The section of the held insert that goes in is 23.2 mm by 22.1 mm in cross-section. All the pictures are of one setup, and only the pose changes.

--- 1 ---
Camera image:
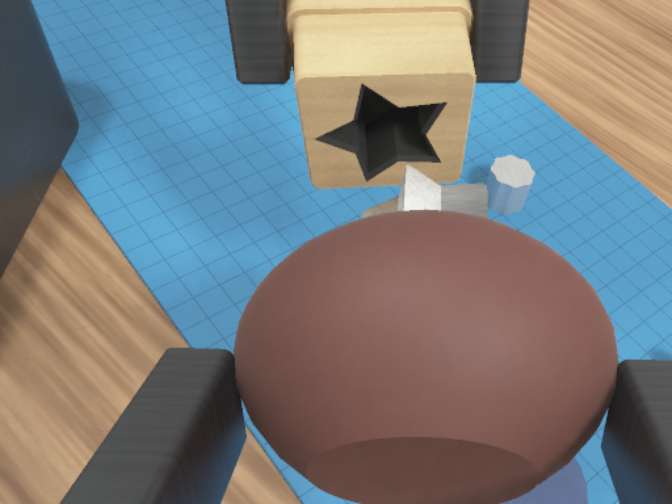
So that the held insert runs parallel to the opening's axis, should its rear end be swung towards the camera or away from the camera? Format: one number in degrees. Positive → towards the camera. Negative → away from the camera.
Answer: -7

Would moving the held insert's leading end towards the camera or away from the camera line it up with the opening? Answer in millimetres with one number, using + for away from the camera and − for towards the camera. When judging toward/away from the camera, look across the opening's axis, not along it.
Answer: 3.1

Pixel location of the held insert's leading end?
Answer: (429, 210)

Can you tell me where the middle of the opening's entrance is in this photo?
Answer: (386, 136)

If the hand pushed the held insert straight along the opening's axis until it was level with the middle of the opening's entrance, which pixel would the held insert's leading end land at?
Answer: (418, 121)

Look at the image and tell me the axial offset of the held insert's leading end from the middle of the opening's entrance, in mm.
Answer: 21.2

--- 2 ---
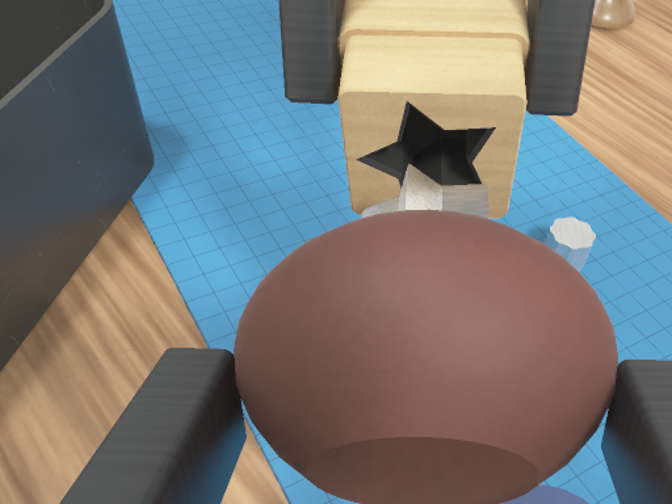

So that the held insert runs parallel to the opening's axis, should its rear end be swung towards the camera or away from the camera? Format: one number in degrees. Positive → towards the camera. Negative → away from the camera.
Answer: 0

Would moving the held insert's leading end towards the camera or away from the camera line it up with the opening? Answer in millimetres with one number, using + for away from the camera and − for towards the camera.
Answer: 0.0

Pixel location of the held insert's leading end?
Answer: (429, 210)

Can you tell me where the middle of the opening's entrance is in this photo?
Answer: (430, 161)

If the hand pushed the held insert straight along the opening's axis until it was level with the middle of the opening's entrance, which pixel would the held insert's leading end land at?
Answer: (430, 161)

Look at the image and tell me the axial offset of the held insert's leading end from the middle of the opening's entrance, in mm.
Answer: 12.5
